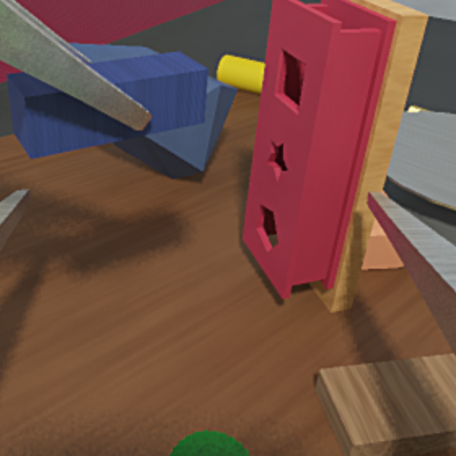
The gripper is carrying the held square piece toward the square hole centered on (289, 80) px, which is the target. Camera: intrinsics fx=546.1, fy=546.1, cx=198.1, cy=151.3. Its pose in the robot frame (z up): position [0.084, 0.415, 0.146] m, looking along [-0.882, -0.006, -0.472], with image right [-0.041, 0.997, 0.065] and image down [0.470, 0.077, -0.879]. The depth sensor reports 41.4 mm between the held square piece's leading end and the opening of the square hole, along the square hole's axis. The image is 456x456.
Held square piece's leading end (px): (191, 86)
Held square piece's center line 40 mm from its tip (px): (30, 114)
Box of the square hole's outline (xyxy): [275, 50, 304, 111]
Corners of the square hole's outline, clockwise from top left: (281, 50), (304, 66), (297, 111), (275, 93)
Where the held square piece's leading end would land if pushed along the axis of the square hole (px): (335, 76)
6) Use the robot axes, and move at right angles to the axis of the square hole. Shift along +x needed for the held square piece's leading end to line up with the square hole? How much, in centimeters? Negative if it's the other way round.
-2.21
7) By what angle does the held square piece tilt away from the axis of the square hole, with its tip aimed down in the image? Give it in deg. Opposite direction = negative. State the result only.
-5
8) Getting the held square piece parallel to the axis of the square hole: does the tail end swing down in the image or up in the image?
Up
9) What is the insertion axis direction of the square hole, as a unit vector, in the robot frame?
[-0.37, 0.93, 0.00]
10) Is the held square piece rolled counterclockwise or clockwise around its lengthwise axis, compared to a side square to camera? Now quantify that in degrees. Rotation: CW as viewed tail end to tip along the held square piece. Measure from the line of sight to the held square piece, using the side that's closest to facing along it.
Clockwise, 25°
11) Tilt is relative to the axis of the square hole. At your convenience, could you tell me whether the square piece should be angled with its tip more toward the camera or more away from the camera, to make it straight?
Toward
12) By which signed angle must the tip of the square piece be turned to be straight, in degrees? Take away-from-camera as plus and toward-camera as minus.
-11°
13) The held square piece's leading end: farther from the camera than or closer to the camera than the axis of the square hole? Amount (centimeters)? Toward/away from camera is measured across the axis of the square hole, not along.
Closer, 2.59 cm
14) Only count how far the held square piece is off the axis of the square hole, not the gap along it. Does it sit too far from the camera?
No.
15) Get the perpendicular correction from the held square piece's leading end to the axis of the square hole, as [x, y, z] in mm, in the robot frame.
[-22.1, -8.9, -10.2]
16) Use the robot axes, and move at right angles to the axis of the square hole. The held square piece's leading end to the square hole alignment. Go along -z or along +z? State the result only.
-z
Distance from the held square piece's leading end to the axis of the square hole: 2.59 cm
